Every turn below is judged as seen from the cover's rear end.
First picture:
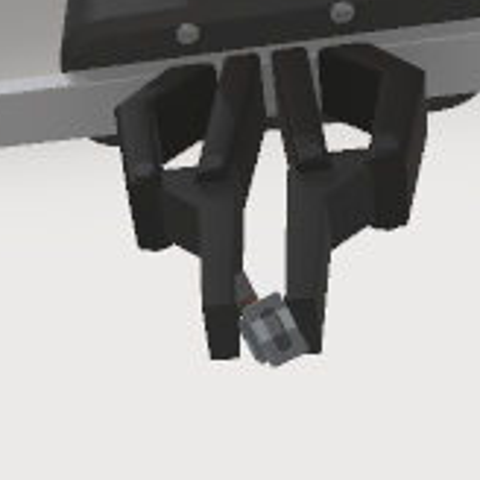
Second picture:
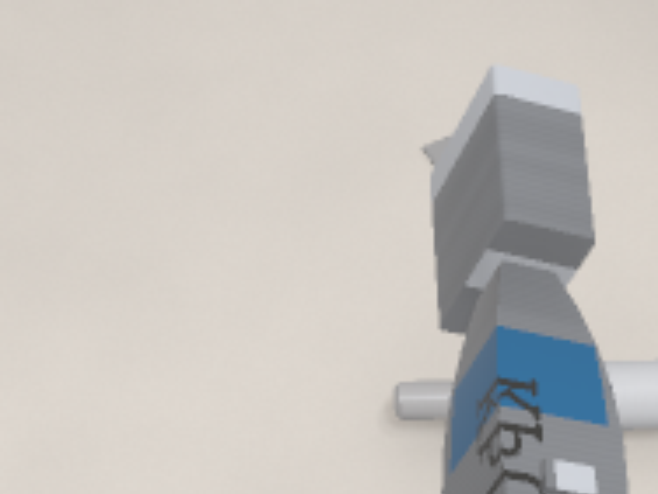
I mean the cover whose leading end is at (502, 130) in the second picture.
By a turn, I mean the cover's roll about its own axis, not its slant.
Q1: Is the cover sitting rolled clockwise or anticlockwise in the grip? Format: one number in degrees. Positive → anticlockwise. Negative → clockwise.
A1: -24
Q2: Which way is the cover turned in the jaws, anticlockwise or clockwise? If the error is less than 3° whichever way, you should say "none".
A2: clockwise
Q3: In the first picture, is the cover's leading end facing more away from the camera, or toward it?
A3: toward
